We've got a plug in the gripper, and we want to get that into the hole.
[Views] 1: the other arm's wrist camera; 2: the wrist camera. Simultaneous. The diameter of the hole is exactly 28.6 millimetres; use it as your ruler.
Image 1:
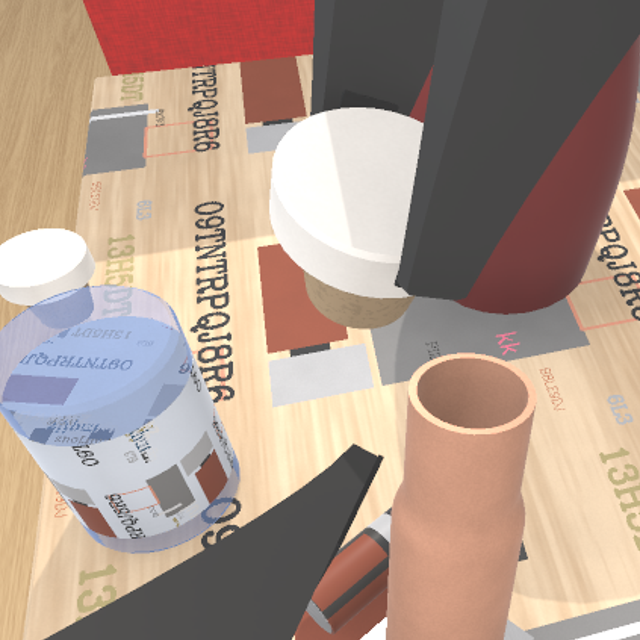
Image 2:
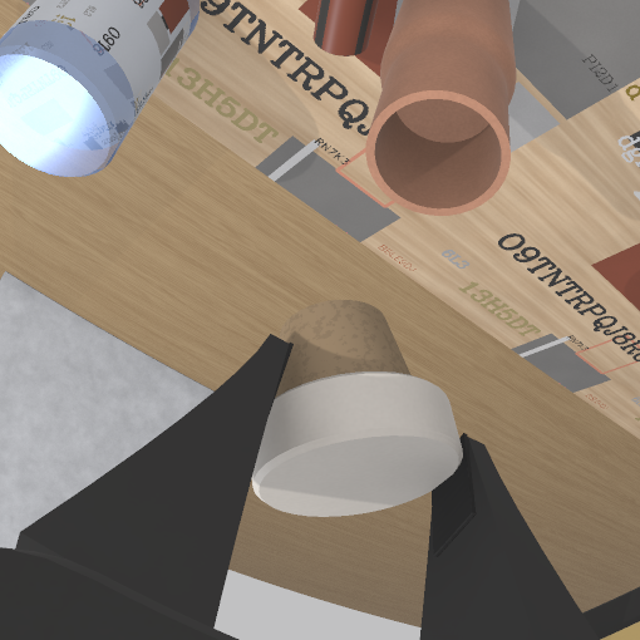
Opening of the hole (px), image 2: (437, 156)
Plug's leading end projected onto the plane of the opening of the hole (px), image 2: (359, 232)
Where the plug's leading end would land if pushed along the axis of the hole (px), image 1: (358, 409)
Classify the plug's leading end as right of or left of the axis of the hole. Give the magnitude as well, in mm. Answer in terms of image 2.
14.3 mm left
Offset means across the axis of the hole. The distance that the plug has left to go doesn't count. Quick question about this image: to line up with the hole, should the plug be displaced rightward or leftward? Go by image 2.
It should be displaced rightward.
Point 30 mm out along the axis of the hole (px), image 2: (427, 236)
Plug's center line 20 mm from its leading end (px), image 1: (372, 225)
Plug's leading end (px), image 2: (333, 332)
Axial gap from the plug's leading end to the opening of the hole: 35.1 mm
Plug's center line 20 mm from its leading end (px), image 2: (348, 417)
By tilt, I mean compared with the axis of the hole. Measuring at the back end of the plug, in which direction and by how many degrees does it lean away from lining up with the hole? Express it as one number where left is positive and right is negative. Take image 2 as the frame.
-19°
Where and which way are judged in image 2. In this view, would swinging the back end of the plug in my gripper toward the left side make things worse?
No
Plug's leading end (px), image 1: (359, 286)
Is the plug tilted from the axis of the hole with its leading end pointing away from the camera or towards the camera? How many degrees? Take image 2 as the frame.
8 degrees towards
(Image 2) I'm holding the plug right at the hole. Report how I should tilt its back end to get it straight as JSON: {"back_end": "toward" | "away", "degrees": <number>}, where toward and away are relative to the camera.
{"back_end": "toward", "degrees": 8}
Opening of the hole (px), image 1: (473, 391)
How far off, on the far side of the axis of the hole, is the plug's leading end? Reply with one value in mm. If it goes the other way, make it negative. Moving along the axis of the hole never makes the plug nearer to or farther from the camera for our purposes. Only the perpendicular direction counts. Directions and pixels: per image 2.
25.5
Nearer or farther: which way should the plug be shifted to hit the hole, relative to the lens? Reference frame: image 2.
Nearer
